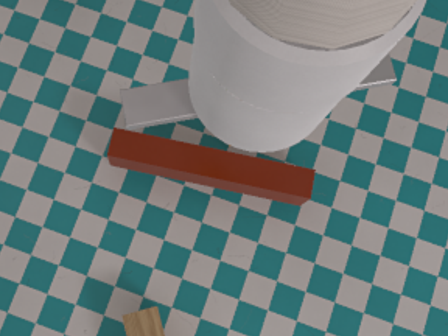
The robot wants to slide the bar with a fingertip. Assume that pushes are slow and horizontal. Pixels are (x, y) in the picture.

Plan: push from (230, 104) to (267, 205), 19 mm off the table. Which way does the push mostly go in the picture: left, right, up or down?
down

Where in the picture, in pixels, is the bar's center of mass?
(209, 167)

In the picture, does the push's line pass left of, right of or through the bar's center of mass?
Right of it

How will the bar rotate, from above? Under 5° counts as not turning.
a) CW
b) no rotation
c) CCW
a
